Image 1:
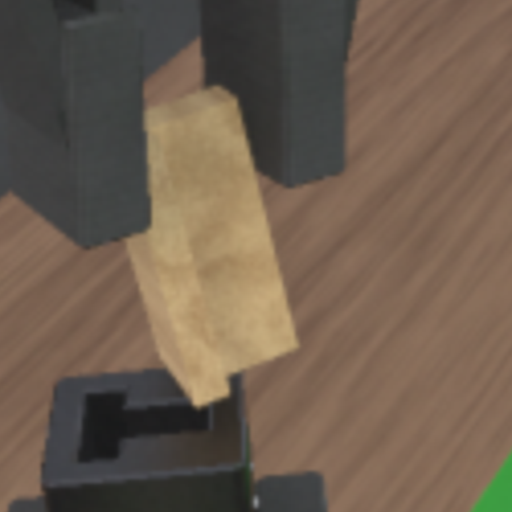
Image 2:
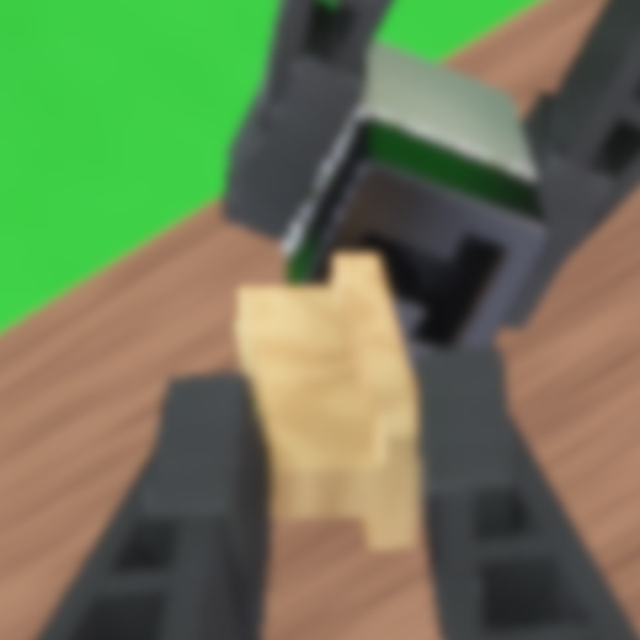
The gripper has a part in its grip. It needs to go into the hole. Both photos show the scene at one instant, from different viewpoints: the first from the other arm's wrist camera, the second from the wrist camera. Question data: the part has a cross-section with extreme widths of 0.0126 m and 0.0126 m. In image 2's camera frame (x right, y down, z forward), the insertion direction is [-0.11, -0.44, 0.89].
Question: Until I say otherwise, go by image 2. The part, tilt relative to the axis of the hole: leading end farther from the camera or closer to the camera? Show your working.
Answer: If it were straight, the part would be seen about 30° from end-on
It's seen about 35° from end-on
Its rear end leans 35 - 30 = 5° farther from the camera, so its leading end points closer to the camera
Final answer: closer
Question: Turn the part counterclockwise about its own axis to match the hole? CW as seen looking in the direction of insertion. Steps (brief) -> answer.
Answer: Across its leading end, its midline runs from (239, 310) to (368, 310)
Matched to the hole, that would run from (244, 292) to (362, 327)
So it's rolled about 19° counterclockwise
Final answer: no
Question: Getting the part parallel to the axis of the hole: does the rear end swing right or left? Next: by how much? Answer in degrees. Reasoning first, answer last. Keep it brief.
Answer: Leading end at (304, 310)
20 mm back along its center line: (333, 437)
If it were straight, that would be at (307, 425)
The difference has a component of 25.1 px right
At about 11.39 px/mm, that's 25.1 / 11.39 = 2.2 mm
Its rear end leans asin(2.2 / 20) = 6° that way, so its leading end points left
Final answer: 6 degrees left
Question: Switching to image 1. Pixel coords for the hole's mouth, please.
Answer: (144, 418)
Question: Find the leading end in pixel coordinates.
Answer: (233, 359)
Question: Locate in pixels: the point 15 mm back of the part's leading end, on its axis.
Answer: (198, 231)
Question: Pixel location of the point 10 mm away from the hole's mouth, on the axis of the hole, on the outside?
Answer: (131, 332)
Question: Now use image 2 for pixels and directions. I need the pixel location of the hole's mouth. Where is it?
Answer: (417, 282)
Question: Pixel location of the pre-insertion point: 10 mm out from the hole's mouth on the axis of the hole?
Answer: (423, 335)
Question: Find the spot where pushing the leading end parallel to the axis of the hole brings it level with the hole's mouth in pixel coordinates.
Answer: (303, 297)
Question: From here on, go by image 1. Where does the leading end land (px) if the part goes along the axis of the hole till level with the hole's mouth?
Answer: (236, 379)
